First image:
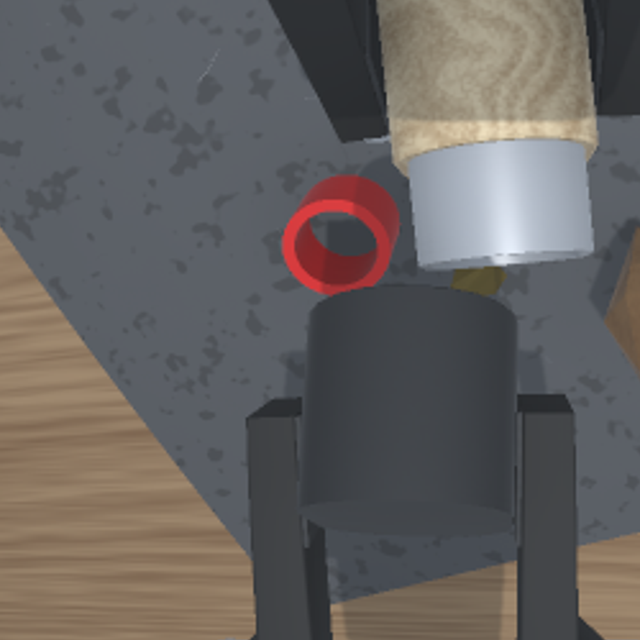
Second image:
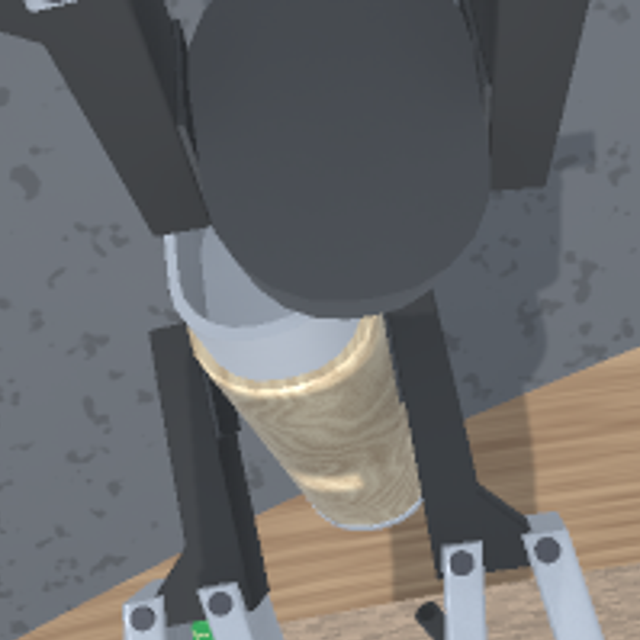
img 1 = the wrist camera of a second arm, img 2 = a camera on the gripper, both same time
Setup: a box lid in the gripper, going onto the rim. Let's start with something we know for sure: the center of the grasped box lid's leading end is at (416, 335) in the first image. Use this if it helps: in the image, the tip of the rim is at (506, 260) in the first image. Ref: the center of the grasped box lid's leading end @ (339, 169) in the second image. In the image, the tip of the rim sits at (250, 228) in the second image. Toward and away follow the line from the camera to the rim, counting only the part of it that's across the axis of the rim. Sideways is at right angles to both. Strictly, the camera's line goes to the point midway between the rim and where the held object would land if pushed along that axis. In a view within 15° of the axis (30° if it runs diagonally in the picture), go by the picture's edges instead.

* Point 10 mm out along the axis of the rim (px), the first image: (512, 320)
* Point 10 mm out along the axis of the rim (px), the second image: (233, 196)
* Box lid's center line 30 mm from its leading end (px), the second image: (338, 119)
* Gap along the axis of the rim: 11.0 mm
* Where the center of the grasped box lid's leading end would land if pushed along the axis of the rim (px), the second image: (352, 206)
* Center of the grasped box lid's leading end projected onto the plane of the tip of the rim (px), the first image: (409, 270)

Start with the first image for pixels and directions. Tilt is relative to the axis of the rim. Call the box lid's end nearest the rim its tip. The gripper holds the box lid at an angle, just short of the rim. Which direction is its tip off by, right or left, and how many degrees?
Right, 7 degrees

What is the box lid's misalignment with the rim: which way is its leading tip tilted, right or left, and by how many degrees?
Right, 7 degrees

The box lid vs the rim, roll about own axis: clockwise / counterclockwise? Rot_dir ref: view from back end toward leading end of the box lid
Clockwise

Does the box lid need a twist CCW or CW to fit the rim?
It needs a 2° twist CCW.

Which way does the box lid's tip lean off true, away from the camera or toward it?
Away
